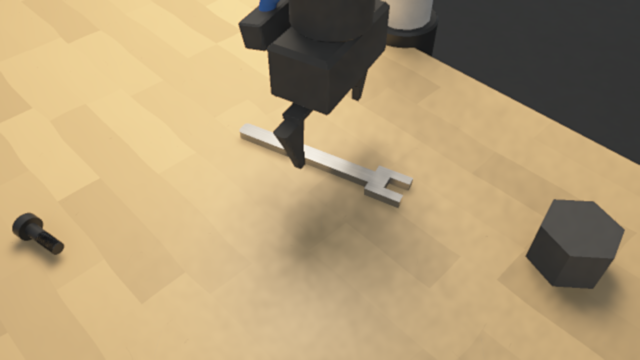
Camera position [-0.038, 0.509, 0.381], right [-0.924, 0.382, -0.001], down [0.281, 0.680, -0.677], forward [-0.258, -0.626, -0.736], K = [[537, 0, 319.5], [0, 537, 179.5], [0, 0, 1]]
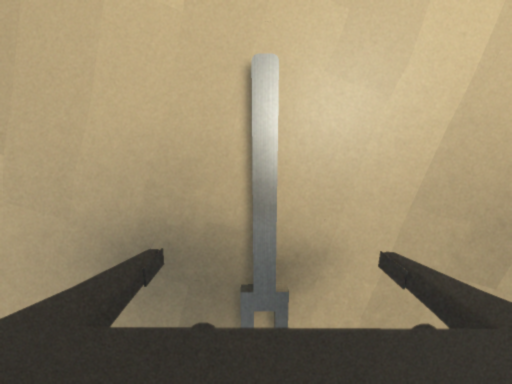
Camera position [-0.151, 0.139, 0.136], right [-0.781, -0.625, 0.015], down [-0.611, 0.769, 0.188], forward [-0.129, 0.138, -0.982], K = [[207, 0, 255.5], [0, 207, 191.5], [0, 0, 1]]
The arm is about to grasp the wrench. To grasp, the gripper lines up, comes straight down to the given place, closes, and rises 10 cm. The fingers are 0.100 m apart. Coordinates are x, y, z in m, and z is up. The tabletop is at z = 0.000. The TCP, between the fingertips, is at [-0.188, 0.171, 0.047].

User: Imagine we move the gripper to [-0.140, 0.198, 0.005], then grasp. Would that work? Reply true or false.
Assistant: false

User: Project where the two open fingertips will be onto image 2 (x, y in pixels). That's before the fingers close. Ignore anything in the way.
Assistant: [106, 213] and [260, 215]

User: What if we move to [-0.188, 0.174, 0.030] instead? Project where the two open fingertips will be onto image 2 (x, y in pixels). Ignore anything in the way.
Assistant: [173, 245] and [355, 248]

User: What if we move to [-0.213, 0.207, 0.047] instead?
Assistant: [164, 338] and [362, 339]
